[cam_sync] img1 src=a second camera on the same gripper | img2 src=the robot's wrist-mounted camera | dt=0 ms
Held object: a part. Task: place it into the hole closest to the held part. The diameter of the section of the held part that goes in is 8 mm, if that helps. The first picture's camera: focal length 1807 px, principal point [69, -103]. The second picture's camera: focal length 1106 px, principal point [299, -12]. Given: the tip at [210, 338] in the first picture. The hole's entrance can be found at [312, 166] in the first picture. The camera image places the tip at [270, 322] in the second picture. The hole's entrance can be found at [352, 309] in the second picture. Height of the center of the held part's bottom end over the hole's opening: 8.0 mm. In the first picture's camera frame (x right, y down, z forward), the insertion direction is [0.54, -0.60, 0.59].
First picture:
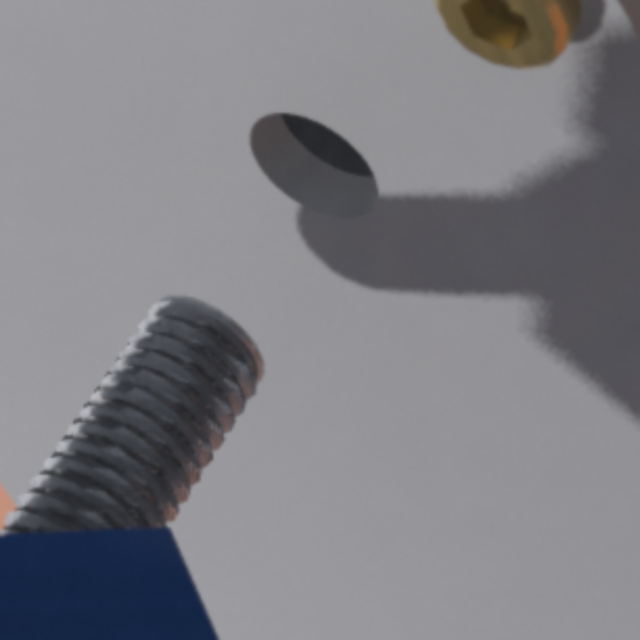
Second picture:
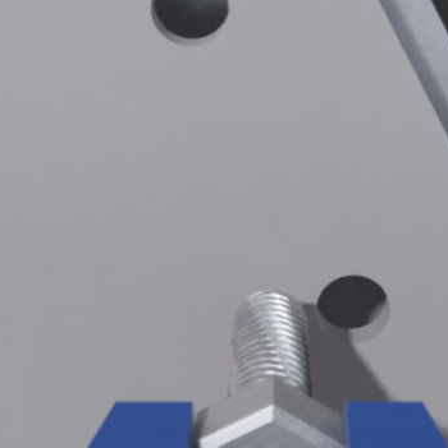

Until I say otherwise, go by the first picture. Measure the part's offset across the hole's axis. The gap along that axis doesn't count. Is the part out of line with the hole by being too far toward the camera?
No

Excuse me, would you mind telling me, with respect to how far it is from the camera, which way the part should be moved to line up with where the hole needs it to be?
Nearer the camera

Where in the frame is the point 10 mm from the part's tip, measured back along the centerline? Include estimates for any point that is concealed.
[123, 469]

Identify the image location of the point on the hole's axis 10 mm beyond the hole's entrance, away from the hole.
[229, 291]

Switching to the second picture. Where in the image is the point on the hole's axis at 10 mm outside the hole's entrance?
[359, 353]

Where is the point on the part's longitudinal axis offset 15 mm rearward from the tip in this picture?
[269, 399]

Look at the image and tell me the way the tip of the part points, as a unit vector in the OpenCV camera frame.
[-0.02, -0.17, 0.98]

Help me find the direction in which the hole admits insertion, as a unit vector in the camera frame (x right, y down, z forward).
[-0.02, -0.17, 0.98]

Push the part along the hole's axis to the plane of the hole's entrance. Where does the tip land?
[270, 289]

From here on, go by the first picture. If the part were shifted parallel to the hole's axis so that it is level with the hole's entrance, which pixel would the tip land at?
[273, 243]

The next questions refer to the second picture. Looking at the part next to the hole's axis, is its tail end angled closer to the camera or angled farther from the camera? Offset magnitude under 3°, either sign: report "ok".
ok

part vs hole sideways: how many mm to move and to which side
9 mm, right

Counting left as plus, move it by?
-9 mm
